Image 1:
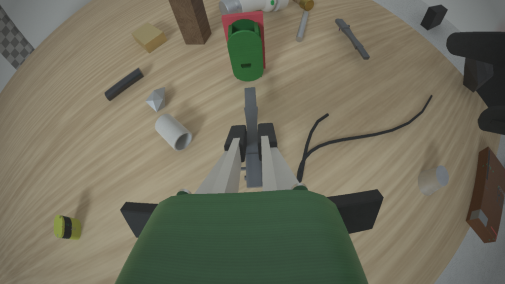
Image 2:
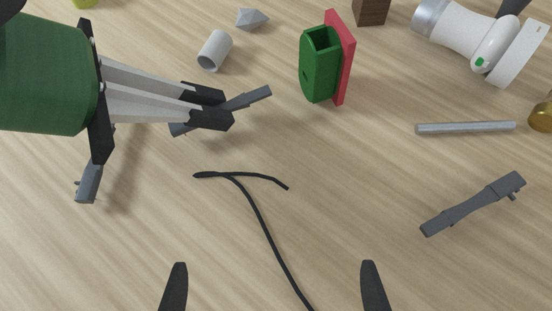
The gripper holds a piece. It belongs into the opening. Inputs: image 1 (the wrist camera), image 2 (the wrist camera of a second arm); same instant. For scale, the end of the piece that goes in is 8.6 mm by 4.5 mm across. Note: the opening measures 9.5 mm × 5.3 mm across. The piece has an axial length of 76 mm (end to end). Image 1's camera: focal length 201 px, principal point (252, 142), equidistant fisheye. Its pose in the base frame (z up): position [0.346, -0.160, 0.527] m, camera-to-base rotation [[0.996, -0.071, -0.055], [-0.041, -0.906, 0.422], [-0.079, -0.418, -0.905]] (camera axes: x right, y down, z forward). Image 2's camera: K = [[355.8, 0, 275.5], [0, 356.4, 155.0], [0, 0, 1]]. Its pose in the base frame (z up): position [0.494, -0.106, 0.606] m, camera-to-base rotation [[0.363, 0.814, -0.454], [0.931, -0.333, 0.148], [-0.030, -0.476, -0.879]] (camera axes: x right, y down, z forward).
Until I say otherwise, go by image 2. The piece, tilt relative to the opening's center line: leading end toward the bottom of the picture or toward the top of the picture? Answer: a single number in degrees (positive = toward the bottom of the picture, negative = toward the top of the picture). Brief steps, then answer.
Leading end at (270, 90)
50 mm back along its center line: (205, 116)
If it were straight, that would be at (203, 112)
The difference has a component of 4.7 px toward the bottom of the picture
At about 1.44 px/mm, that's 4.7 / 1.44 = 3.3 mm
Its rear end leans asin(3.3 / 50) = 4° that way, so its leading end points toward the top of the picture
Answer: -4
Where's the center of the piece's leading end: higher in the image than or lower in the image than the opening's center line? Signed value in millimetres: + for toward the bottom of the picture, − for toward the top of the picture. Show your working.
Leading end at (270, 90), opening at (305, 76)
Gap along the axis ≈ 28.5 mm
Pushed straight in, it lands at (306, 78)
Its miss has a component of 1.9 px toward the bottom of the picture
Scale that way ≈ 1.39 px/mm
Offset = 1.9 / 1.39 = 1.4 mm
Answer: 1.4
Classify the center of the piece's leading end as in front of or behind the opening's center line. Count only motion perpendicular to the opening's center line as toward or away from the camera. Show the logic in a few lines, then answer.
Image 2: leading end at (270, 90), opening at (305, 76)
Image 1: leading end at (250, 88), opening at (246, 65)
Let g be the gap along the axis, d the offset away from image 2's camera, and s the offset downward in image 2
s ≈ 1.4 mm
In image 2 it looks 26.5 mm out along the axis: 0.96 g + 0.29 d = 26.5
In image 1 it looks 2.4 mm across the axis (right is positive): -0.55 d + 0.84 s = 2.4
Solving: g = 28.3 mm, d = -2.2 mm
Answer: in front
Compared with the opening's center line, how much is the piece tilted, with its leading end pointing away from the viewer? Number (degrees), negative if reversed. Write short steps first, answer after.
If it were straight, the piece would be seen about 79° from end-on
It's seen about 84° from end-on
Its rear end leans 84 - 79 = 5° away from the viewer, so its leading end points toward the viewer
Answer: -5
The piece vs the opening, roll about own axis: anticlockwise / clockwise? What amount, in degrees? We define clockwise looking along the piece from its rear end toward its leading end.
Can't tell exactly from this view: probably between 16 deg clockwise and 14 deg anticlockwise. I'd look again from closer, or from another side.
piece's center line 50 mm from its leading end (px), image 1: (253, 149)
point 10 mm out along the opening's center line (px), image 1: (246, 73)
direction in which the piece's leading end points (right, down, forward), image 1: [-0.05, -0.94, 0.32]
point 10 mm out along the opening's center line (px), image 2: (292, 80)
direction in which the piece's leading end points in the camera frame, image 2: [0.92, -0.38, 0.06]
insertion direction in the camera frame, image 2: [0.93, -0.33, 0.15]
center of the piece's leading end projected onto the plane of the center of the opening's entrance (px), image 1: (248, 64)
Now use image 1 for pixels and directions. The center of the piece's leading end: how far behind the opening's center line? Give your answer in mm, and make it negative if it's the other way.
-1.2
